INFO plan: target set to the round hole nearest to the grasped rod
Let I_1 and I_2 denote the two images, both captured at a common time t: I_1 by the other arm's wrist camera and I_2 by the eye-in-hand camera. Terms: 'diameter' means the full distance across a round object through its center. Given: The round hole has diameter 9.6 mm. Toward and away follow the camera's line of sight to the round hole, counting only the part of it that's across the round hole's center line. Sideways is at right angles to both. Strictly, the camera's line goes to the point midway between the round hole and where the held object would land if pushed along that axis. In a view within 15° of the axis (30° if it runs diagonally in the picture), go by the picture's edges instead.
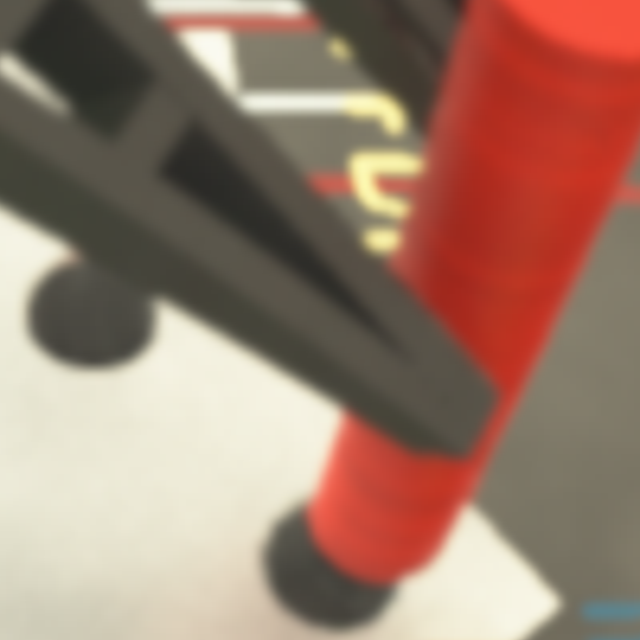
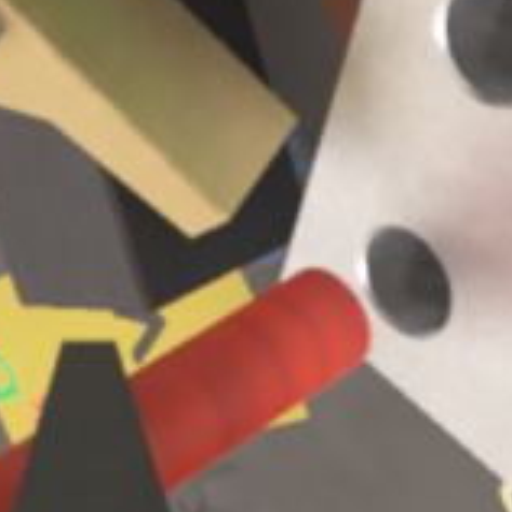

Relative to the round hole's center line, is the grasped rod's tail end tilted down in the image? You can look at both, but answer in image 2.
Yes
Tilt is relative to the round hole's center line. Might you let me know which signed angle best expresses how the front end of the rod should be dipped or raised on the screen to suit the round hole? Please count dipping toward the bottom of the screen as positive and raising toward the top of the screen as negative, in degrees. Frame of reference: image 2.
+3°
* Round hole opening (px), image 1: x=334, y=561
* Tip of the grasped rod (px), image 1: x=380, y=518
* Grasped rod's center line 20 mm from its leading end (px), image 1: x=451, y=345
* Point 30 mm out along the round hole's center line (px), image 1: x=434, y=329
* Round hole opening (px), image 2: x=403, y=282
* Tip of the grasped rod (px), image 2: x=329, y=316
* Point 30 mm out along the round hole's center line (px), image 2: x=133, y=436
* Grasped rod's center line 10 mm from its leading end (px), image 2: x=244, y=371
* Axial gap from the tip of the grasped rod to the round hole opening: 7 mm
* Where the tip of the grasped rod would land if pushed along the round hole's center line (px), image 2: x=390, y=282
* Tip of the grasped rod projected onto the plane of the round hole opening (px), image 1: x=358, y=565
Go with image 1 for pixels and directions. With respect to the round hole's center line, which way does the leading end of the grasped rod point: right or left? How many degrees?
1° right
